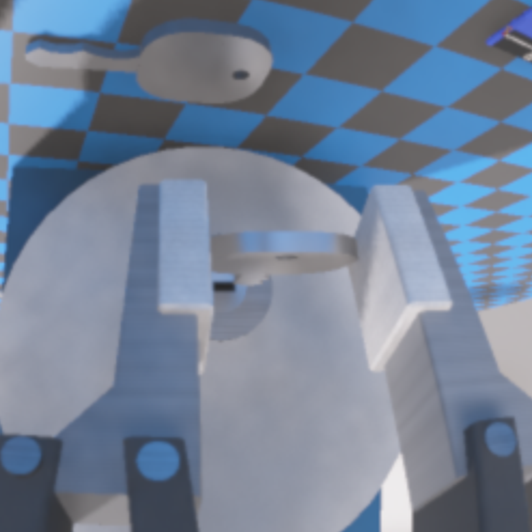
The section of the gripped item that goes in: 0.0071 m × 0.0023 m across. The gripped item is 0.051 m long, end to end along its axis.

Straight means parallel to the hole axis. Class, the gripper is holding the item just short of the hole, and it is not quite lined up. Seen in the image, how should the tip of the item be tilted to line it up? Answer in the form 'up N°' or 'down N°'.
down 4.5°
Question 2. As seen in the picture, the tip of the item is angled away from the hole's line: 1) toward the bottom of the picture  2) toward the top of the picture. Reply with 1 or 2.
2
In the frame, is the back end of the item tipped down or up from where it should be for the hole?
down
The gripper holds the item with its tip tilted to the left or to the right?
The tip is tilted to the right.
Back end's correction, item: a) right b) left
a
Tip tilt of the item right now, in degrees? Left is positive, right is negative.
-7.4°
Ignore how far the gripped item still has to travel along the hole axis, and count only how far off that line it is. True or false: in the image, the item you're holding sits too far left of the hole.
False
